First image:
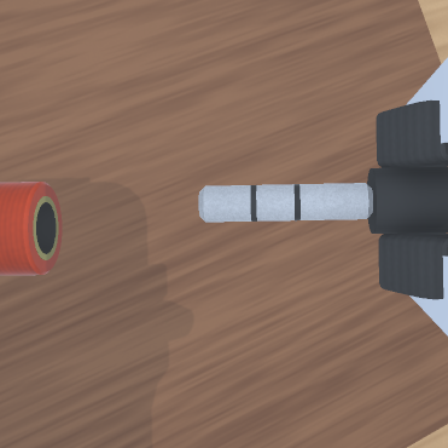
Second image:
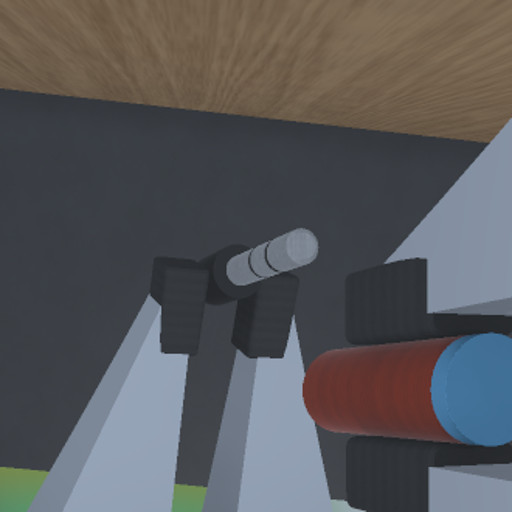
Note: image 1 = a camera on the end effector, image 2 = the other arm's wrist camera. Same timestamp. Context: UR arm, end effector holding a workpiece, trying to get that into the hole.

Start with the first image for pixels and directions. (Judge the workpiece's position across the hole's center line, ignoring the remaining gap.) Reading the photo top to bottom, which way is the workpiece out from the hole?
Toward the top
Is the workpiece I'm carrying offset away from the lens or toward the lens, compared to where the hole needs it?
It's offset away from the lens.
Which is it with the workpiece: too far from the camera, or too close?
Too far from the camera, 25.4 mm.
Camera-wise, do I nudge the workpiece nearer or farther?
nearer
